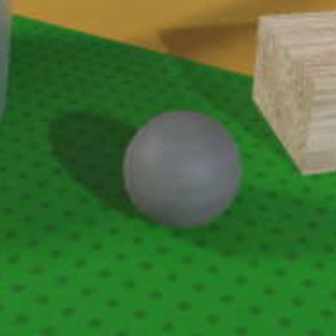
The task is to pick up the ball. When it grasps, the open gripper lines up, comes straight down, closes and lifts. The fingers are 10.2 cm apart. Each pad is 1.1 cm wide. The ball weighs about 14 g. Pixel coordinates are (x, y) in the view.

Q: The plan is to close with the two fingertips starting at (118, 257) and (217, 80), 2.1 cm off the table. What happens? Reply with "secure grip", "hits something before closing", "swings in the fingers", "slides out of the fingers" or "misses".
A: secure grip
